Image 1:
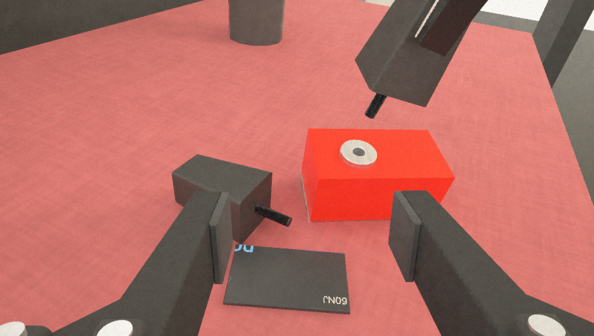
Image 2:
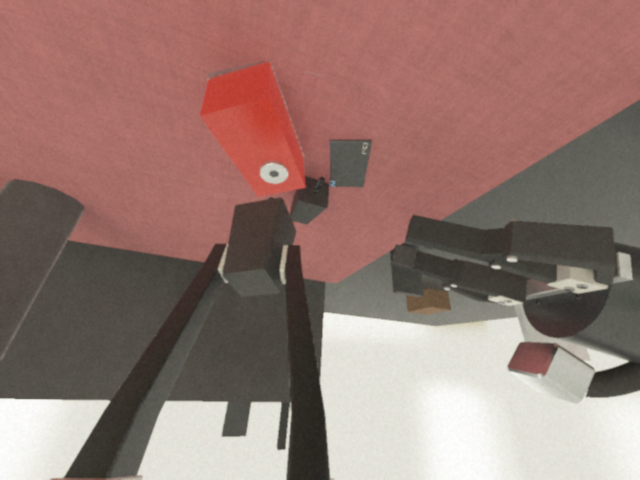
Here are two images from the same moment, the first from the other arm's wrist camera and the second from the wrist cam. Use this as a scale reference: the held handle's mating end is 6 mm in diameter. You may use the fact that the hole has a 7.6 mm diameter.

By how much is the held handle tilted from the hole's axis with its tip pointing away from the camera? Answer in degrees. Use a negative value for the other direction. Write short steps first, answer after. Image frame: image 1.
If it were straight, the held handle would be seen about 56° from end-on
It's seen about 65° from end-on
Its rear end leans 65 - 56 = 9° away from the camera, so its tip points toward the camera
=> -9

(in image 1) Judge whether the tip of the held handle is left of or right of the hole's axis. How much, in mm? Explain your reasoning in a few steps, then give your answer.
Tip at (369,115), hole at (358,151)
Gap along the axis ≈ 24.8 mm
Pushed straight in, it lands at (358,149)
Its miss has a component of 0.4 px left
Scale that way ≈ 1.72 px/mm
Offset = 0.4 / 1.72 = 0.2 mm
=> Left, 0.2 mm

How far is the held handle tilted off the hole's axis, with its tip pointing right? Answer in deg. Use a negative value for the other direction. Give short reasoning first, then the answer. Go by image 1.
Tip at (369,115)
30 mm back along its center line: (398,67)
If it were straight, that would be at (384,65)
The difference has a component of 14.2 px right
At about 2.08 px/mm, that's 14.2 / 2.08 = 6.8 mm
Its rear end leans asin(6.8 / 30) = 13° that way, so its tip points left
=> -13
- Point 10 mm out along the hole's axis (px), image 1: (362,138)
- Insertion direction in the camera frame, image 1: [-0.11, 0.72, 0.69]
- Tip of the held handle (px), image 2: (271,200)
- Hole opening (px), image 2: (274,174)
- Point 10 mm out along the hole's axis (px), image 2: (273,184)
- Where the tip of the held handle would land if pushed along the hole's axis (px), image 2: (272,174)
